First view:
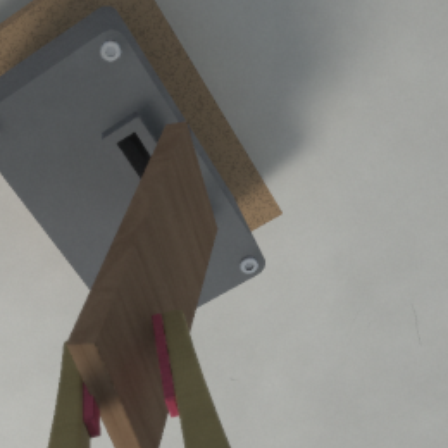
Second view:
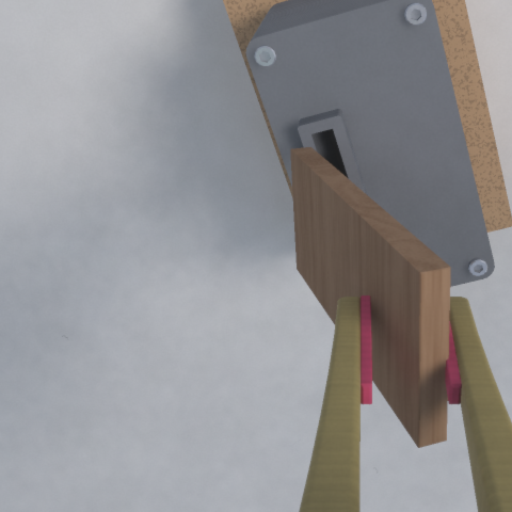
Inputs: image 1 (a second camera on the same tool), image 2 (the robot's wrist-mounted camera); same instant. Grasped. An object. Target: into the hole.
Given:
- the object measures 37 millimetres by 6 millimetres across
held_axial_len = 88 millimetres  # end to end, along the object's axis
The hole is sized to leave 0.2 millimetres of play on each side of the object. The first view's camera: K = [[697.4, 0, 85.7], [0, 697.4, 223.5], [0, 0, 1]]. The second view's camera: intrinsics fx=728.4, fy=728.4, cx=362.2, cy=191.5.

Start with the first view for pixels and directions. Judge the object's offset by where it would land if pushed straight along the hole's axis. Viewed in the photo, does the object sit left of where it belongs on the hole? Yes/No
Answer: No

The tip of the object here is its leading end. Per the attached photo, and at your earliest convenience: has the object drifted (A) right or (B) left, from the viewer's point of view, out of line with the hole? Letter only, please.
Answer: A

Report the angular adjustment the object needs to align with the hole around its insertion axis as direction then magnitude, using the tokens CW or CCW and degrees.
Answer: CCW 16

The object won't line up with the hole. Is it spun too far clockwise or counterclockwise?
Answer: It's spun 16° too far clockwise.

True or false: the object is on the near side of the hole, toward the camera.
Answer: True

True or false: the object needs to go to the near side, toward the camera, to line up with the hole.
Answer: False

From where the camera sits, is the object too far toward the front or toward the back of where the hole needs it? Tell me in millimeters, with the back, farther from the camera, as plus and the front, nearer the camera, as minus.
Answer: -2.6 mm

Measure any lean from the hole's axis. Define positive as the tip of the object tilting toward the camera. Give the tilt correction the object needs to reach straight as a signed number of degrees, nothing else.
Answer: -6

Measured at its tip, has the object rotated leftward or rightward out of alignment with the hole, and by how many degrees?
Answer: Rightward, 20°

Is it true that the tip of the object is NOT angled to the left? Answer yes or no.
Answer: yes

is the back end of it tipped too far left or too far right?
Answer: left
